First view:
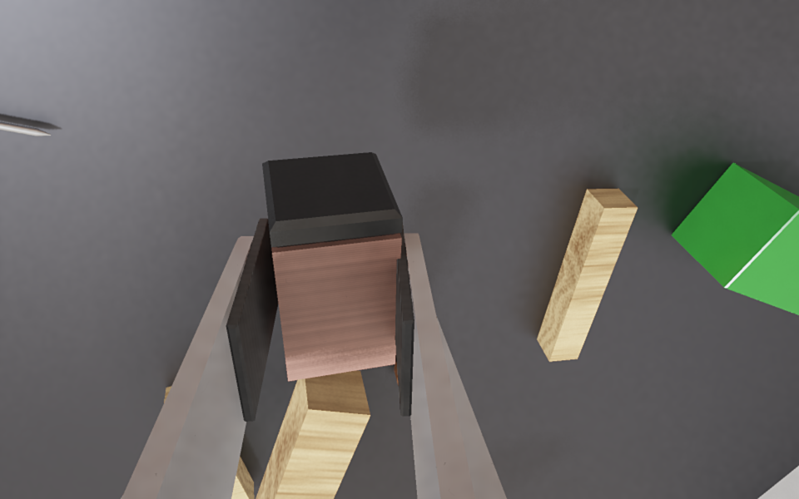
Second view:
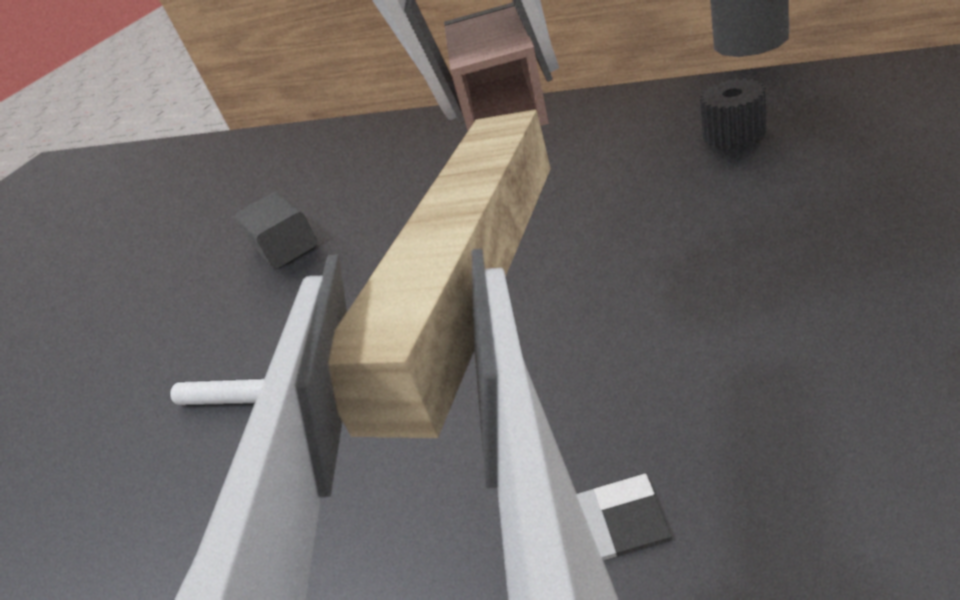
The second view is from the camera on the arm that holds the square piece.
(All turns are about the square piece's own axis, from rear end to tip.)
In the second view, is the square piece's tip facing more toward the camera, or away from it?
Away
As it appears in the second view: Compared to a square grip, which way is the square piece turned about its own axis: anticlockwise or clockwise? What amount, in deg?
Anticlockwise, 16°
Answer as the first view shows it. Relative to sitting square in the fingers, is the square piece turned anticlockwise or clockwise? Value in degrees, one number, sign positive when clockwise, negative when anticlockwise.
+16
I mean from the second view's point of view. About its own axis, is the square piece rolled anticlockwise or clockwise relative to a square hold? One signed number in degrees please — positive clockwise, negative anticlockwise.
-16
